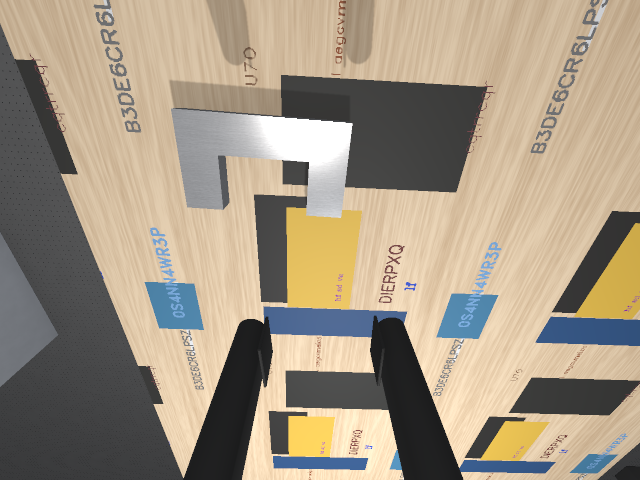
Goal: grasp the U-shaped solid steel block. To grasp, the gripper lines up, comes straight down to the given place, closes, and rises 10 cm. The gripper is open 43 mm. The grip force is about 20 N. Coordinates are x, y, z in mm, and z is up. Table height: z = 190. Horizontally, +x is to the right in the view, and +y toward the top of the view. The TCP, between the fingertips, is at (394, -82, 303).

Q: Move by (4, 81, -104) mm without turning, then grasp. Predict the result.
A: A finger hits the U-shaped solid steel block on the way in.

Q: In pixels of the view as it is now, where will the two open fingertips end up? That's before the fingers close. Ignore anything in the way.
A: (293, 113) and (361, 112)

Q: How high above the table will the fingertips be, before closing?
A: 8 mm

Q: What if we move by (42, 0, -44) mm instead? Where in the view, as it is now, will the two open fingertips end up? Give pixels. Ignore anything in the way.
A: (356, 274) and (431, 273)

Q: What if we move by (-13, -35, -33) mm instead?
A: (262, 334) and (334, 333)
